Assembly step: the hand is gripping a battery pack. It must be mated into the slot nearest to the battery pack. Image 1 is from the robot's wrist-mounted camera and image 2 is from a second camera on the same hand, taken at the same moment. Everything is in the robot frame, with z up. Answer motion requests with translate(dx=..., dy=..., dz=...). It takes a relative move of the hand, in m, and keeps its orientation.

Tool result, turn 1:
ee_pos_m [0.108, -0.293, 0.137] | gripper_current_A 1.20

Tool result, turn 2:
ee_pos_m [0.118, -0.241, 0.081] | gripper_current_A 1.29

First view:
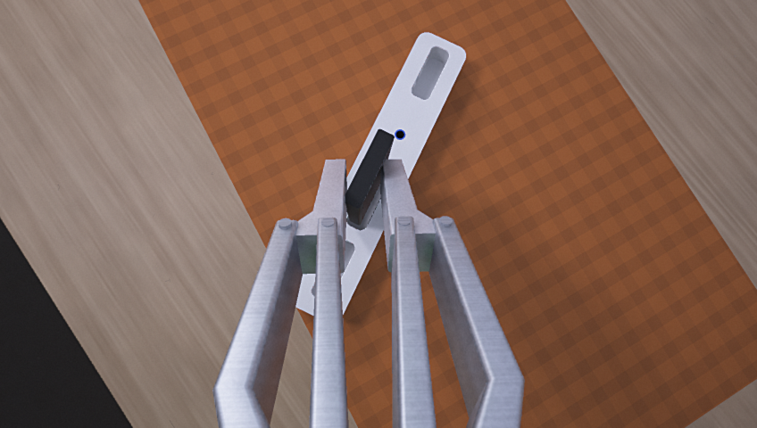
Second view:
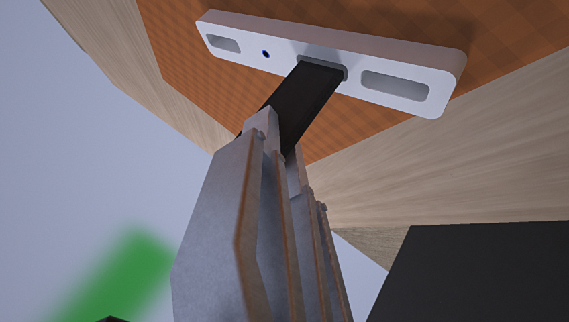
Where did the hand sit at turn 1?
[0.108, -0.293, 0.137]
